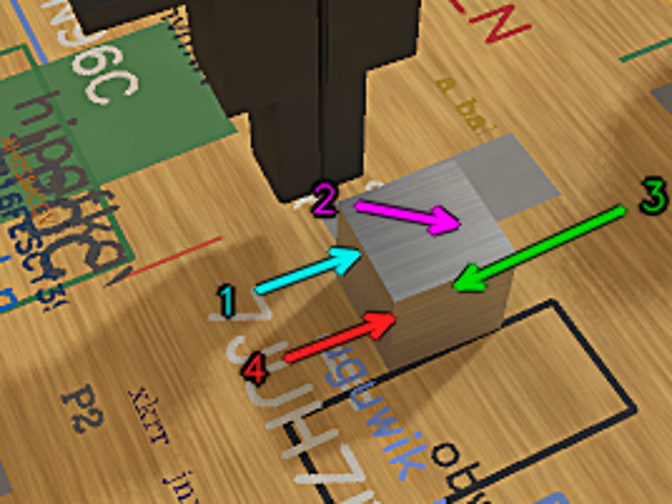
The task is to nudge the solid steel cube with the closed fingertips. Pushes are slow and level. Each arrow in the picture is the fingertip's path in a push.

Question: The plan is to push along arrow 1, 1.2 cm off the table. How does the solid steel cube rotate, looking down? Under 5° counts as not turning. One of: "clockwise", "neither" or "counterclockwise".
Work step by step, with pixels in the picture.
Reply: The push goes from (259, 289) to (355, 254).
In the picture, it goes mostly right.
The center of mass is at (421, 266). Projected to the push's height, it's at (420, 274).
The push's line passes above the center of mass.
Pushing right, above the center of mass, turns it clockwise.
Answer: clockwise
